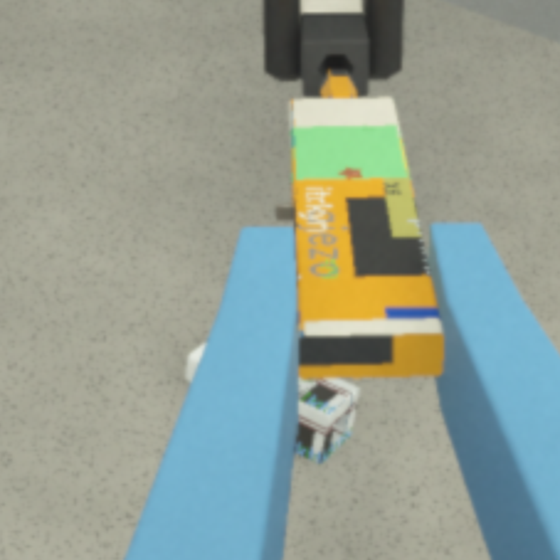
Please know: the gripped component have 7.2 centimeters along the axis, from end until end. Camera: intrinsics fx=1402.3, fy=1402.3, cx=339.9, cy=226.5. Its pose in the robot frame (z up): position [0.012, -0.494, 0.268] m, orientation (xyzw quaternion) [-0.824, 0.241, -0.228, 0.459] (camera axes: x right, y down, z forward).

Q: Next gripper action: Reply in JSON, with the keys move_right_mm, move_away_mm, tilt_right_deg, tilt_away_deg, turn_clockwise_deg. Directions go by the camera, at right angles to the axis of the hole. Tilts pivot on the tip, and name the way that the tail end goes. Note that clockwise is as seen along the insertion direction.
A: {"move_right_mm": 0.0, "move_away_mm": 0.1, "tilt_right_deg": 0, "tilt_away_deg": 0, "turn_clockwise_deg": 0}

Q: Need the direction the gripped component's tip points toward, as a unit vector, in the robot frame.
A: [0.57, 0.82, 0.00]

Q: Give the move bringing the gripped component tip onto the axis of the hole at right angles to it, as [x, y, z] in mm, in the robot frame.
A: [0.0, 0.0, -0.1]

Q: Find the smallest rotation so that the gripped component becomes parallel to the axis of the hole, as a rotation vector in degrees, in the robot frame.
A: [0, 0, 0]
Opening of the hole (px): (335, 69)
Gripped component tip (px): (337, 83)
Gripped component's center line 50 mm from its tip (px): (358, 250)
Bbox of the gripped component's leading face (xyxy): [321, 69, 353, 97]
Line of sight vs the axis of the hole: 23°
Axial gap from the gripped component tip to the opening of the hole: 5.8 mm
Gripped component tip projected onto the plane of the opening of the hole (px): (335, 69)
